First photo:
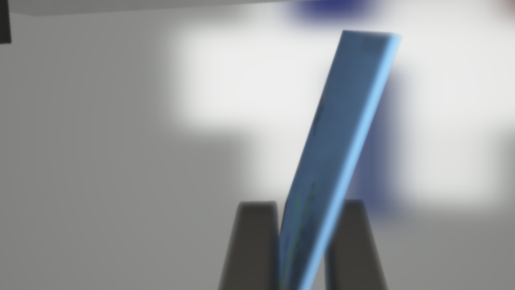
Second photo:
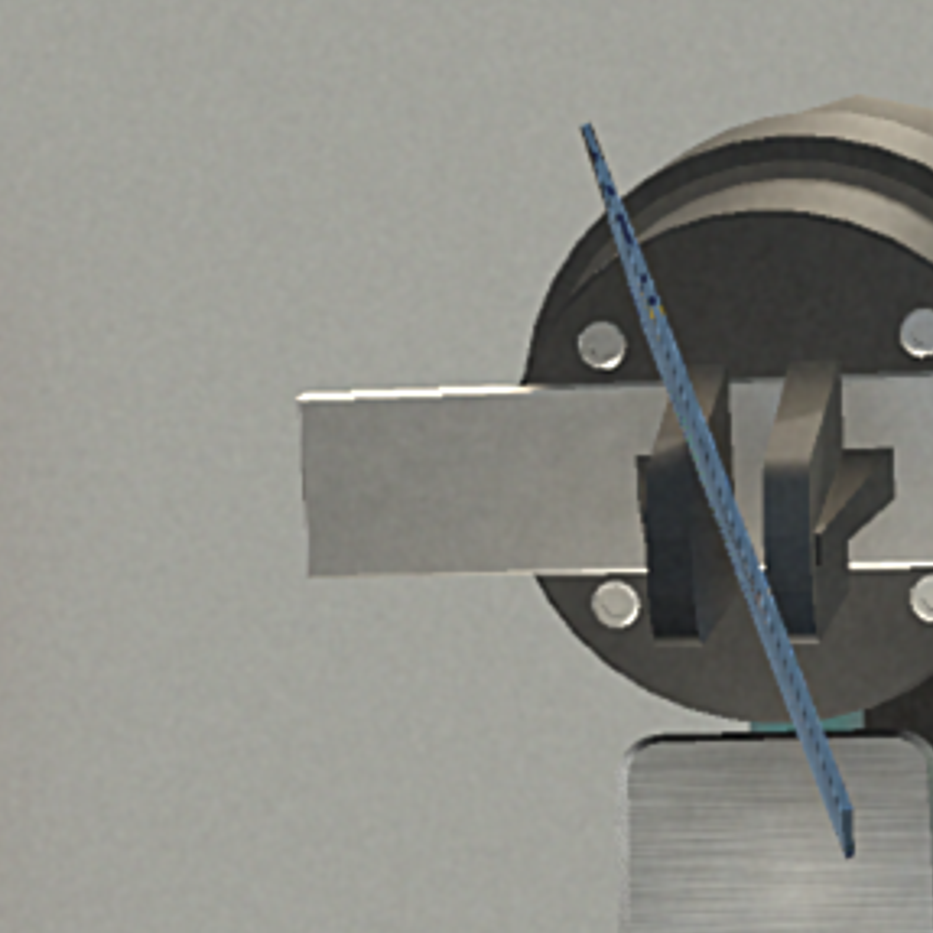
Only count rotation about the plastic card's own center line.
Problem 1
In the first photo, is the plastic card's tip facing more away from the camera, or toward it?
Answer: Away

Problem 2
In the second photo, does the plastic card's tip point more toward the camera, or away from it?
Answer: Toward

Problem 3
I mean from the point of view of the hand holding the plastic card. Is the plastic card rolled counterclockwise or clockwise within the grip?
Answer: Clockwise

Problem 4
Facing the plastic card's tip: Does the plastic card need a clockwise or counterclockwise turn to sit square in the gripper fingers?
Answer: Clockwise
